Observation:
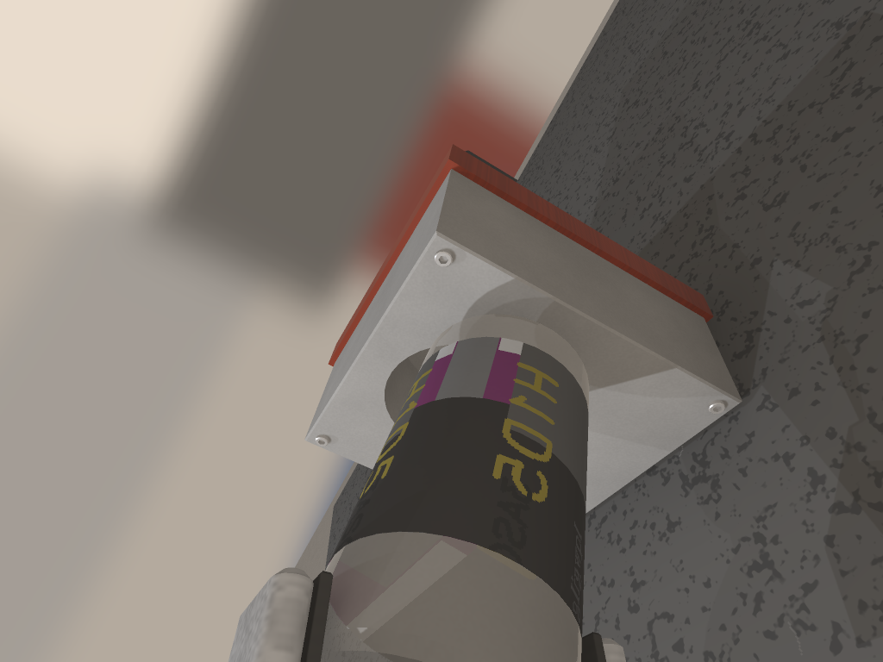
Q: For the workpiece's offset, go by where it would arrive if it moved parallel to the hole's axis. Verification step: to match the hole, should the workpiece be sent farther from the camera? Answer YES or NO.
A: YES

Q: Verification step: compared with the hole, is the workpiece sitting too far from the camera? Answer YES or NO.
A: NO

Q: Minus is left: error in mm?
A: 12.9 mm

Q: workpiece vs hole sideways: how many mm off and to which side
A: 12.9 mm, right

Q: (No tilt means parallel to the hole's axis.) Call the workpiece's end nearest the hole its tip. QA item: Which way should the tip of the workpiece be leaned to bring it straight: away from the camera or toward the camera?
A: The tip should be leaned 5° toward the camera.

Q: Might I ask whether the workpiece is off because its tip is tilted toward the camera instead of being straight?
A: No

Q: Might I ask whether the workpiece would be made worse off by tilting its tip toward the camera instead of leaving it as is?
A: No

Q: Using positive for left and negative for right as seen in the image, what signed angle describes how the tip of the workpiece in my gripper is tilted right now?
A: -8°

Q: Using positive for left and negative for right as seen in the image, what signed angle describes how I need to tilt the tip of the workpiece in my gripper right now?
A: 8°
